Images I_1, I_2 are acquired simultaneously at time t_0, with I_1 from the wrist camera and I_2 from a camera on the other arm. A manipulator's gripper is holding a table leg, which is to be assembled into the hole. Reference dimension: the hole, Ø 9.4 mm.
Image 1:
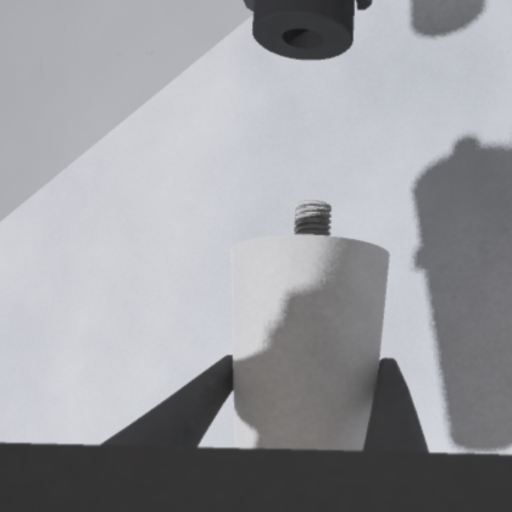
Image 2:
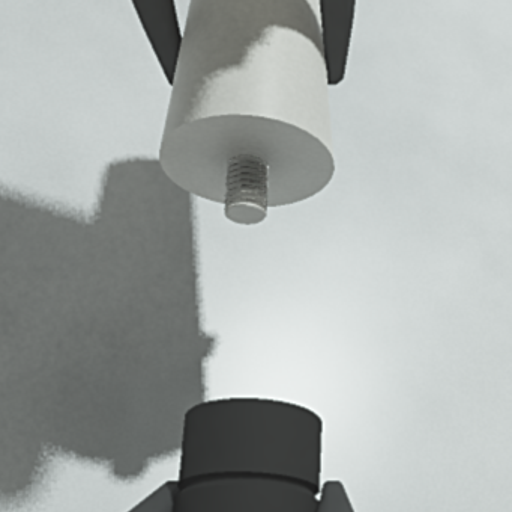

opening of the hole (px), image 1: (303, 38)
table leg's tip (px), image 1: (313, 205)
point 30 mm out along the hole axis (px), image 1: (295, 165)
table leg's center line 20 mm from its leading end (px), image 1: (309, 298)
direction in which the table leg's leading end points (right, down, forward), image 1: [0.00, -0.96, 0.28]
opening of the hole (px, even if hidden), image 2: (254, 418)
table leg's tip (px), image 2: (245, 215)
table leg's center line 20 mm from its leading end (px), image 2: (250, 123)
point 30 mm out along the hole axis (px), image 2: (266, 258)
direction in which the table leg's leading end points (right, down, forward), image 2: [0.02, 0.92, -0.38]
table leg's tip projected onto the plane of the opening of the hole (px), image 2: (228, 418)
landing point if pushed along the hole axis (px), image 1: (322, 38)

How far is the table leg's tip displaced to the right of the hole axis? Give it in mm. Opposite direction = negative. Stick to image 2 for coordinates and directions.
-4

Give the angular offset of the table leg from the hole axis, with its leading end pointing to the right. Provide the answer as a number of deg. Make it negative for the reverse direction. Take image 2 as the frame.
1.5

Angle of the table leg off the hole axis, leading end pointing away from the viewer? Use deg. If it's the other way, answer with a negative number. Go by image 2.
2.0

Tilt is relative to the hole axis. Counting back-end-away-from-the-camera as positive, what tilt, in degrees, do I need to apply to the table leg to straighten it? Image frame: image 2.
2.0 degrees
